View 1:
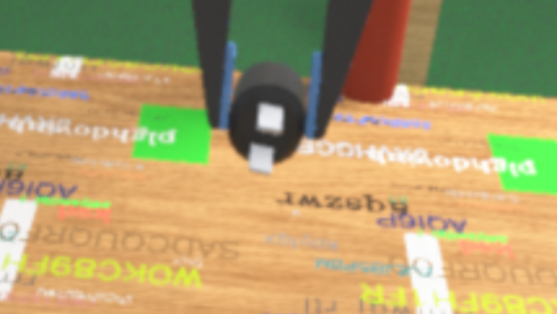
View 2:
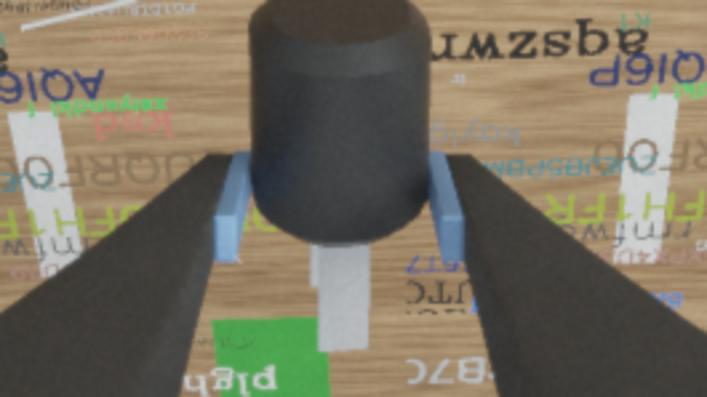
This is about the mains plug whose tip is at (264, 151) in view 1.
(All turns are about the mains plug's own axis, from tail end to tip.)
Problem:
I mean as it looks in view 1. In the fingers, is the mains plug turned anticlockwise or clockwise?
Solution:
Clockwise

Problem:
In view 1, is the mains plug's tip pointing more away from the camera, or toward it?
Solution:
Toward
